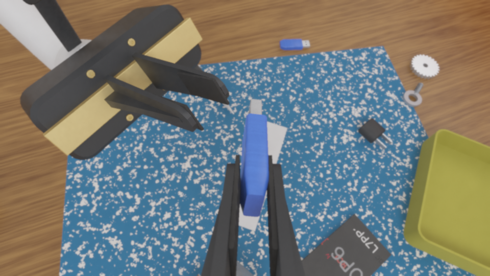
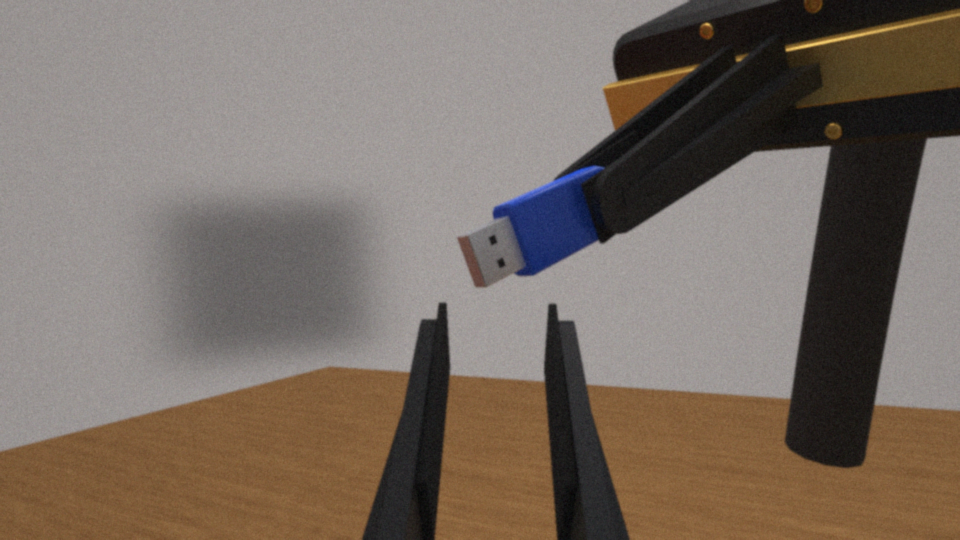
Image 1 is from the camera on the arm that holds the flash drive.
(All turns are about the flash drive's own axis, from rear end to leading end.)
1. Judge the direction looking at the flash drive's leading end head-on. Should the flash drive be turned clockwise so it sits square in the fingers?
yes
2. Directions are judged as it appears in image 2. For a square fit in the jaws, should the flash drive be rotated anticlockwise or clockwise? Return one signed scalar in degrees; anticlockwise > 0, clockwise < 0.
-8
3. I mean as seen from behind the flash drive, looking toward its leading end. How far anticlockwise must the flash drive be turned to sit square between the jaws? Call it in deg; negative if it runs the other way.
+8
